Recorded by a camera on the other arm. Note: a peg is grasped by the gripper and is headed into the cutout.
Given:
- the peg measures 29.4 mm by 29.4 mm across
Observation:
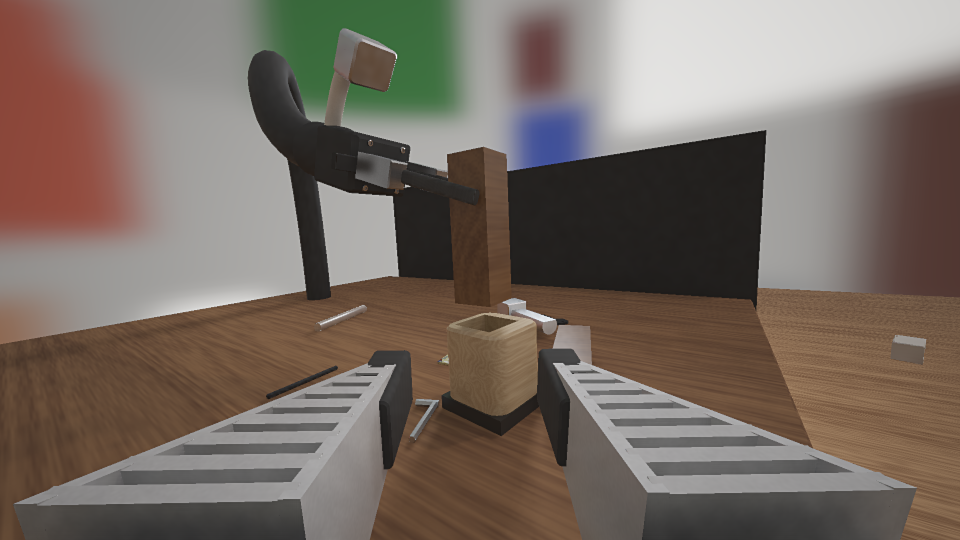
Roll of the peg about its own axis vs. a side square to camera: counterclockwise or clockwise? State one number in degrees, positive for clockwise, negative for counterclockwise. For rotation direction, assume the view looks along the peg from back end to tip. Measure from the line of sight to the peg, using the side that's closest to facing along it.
+33
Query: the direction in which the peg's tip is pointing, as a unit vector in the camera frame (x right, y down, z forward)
[0.05, 0.99, 0.12]
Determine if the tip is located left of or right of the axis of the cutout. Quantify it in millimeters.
Left, 1.4 mm
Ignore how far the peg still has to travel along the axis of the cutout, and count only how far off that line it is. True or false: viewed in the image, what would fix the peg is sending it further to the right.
True
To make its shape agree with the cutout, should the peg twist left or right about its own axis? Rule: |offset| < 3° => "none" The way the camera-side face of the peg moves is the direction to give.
Left
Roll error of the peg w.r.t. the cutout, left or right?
Right
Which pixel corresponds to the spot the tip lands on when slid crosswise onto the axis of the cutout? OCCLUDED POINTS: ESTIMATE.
[485, 301]
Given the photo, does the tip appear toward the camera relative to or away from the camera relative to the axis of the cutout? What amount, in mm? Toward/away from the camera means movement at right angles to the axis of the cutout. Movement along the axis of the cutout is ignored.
Unclear from this view: somewhere between 1.0 mm toward and 10.0 mm away. I'd look again from closer, or from another side.
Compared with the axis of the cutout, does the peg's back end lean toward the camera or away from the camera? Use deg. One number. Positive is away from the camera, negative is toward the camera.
0
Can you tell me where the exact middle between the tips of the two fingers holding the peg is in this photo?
[491, 199]
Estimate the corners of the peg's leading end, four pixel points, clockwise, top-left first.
[455, 303], [478, 295], [511, 298], [490, 307]
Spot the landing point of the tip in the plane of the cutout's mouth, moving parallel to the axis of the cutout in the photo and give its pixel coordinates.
[484, 321]
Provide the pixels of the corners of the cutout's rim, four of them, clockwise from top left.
[454, 324], [484, 314], [518, 320], [489, 332]
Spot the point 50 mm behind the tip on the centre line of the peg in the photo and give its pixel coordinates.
[480, 230]
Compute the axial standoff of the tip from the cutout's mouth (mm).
15.0 mm
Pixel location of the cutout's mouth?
[486, 322]
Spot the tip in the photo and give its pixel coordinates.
[483, 300]
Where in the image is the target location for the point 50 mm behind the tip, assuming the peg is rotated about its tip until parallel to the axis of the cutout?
[480, 230]
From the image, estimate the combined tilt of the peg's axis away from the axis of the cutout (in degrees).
0°
